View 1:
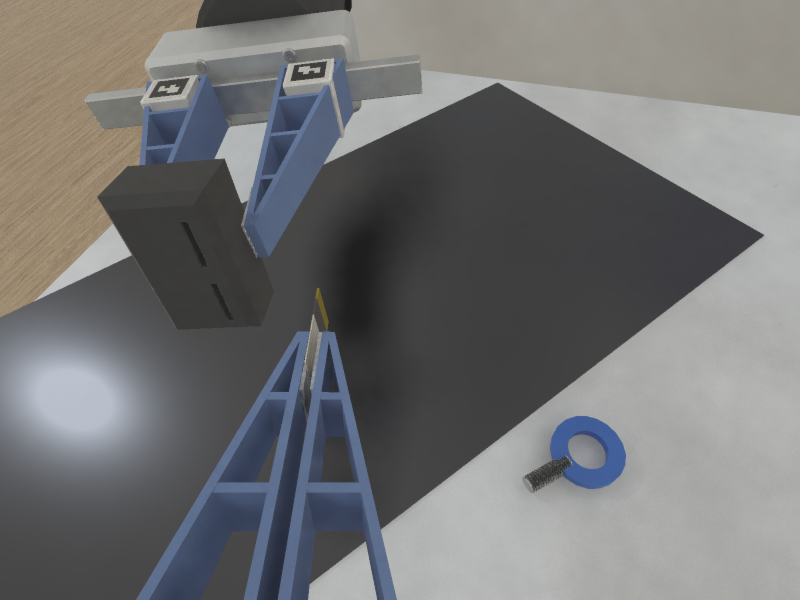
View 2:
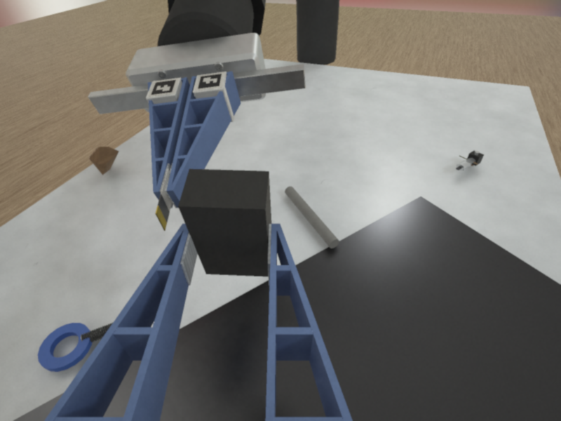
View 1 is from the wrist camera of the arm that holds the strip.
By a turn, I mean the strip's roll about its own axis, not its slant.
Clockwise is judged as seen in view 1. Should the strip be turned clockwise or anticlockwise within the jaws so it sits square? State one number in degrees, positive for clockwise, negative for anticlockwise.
7
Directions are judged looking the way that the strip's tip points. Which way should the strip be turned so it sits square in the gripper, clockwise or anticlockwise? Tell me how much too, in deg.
7° clockwise
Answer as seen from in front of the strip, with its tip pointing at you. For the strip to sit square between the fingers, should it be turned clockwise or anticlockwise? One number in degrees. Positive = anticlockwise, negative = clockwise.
7
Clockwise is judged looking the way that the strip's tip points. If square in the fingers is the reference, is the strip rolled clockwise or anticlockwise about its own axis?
anticlockwise
